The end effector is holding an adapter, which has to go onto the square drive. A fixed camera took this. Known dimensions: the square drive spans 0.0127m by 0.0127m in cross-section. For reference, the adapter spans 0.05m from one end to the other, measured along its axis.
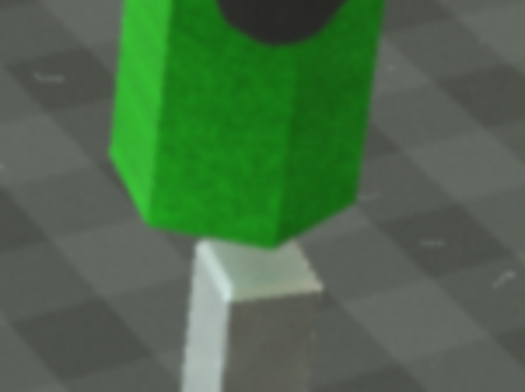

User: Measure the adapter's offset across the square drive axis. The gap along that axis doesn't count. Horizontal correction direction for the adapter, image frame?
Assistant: right

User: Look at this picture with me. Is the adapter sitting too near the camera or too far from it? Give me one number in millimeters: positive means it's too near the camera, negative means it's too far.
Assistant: +1.5 mm

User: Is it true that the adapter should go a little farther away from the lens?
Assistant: Yes

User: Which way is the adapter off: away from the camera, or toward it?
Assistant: toward
